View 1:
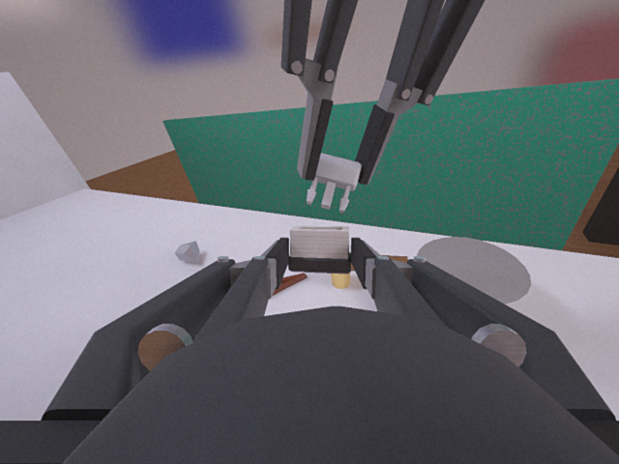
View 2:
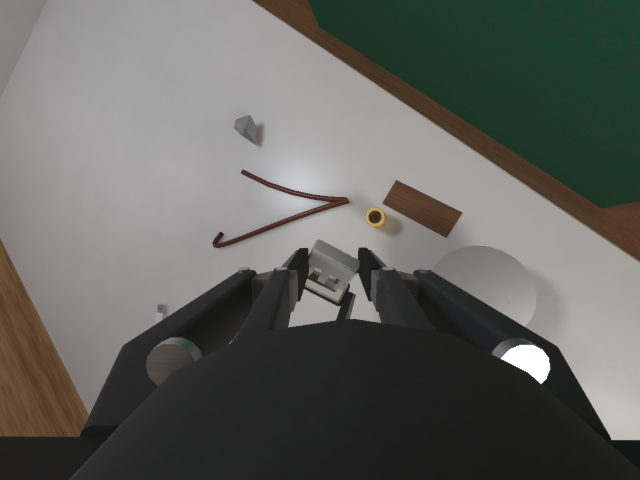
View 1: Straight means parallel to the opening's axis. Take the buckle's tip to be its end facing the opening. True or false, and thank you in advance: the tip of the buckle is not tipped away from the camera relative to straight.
True
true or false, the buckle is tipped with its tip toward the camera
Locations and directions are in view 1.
true
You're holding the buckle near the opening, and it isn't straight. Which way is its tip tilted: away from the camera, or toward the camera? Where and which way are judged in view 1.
toward
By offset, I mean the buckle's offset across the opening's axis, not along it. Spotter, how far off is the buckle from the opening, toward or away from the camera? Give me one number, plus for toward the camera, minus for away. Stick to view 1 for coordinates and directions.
+1.6 mm
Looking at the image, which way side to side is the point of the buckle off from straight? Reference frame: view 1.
Left
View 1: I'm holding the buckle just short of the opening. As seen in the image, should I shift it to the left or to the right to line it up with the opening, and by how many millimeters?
To the left, 3.0 mm
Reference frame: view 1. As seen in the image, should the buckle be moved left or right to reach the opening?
Left
